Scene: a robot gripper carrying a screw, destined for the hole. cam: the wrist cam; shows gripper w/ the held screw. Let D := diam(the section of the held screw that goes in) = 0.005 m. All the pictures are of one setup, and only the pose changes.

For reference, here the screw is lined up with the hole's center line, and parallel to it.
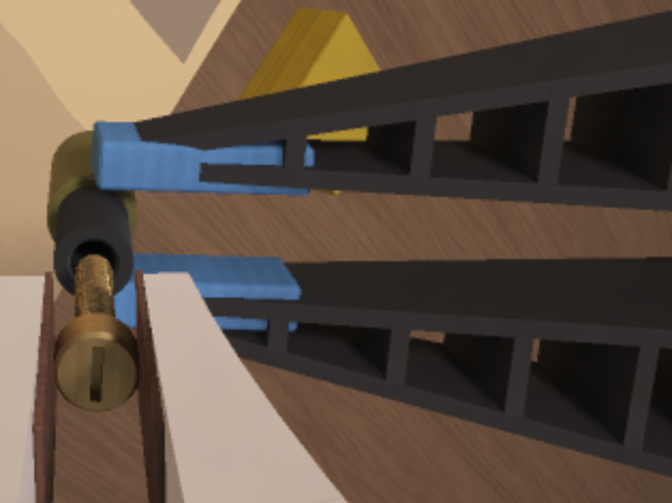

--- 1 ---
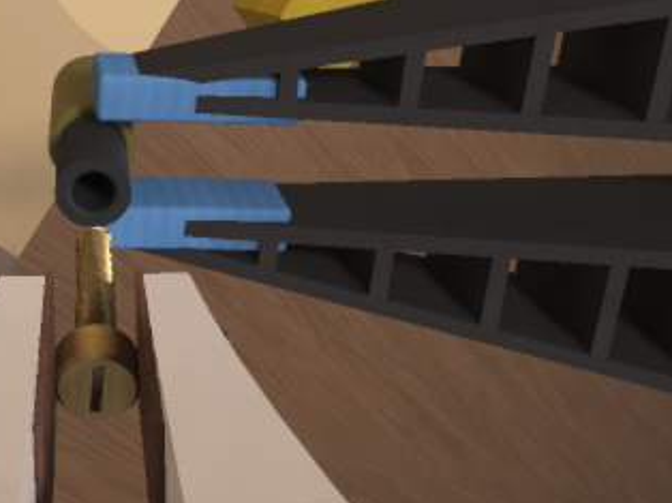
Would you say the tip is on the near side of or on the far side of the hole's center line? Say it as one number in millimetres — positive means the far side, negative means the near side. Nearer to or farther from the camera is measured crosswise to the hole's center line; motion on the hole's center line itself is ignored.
+1.4
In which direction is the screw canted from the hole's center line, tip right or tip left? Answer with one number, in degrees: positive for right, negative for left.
+0.2
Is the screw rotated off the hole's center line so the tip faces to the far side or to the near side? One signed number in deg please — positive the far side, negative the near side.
-6.8
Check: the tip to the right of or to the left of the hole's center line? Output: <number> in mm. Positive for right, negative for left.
0.0

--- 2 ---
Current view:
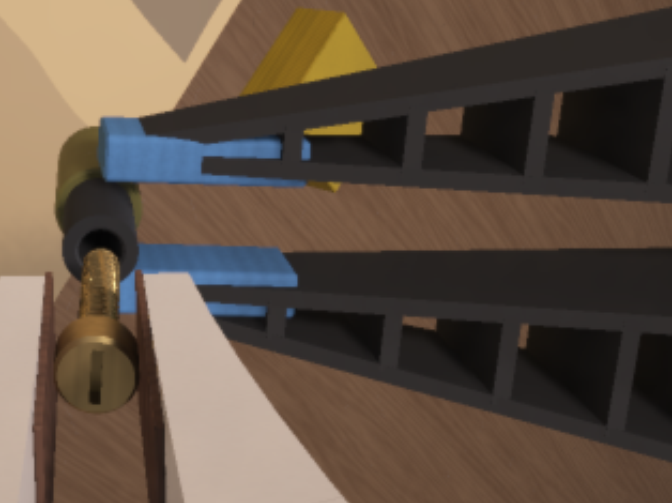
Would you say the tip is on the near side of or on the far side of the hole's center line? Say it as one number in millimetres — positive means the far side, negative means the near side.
-2.0
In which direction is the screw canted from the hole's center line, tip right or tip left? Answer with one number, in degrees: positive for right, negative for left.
+2.4
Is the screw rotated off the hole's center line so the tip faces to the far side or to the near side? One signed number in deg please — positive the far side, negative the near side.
-2.6

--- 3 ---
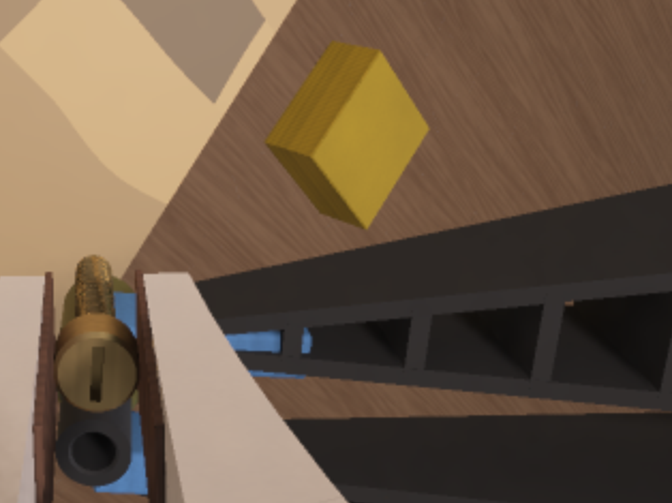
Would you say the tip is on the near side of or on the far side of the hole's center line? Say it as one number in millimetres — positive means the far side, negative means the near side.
-29.4
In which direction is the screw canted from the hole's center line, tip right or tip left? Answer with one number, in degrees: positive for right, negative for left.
-2.5
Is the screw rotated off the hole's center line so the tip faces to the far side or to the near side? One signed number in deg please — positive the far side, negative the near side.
+3.2
